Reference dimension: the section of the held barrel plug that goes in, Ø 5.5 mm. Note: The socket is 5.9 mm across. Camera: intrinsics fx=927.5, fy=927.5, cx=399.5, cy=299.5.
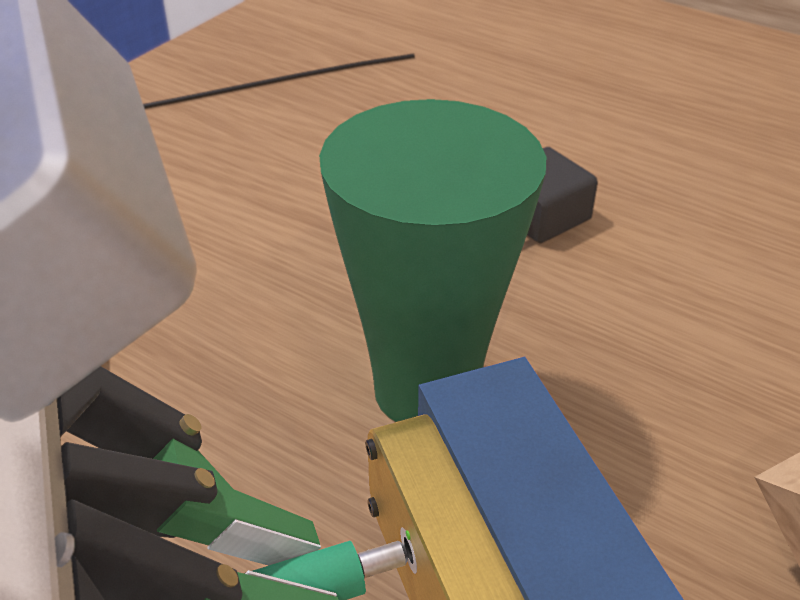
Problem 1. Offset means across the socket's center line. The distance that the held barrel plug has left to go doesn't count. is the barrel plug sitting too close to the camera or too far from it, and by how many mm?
too far from the camera, 4 mm
